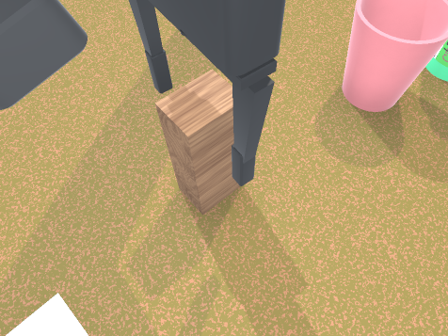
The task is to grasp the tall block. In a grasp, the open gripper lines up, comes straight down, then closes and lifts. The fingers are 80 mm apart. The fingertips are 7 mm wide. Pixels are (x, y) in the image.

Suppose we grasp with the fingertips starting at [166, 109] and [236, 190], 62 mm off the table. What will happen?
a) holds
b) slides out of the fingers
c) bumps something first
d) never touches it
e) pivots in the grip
a
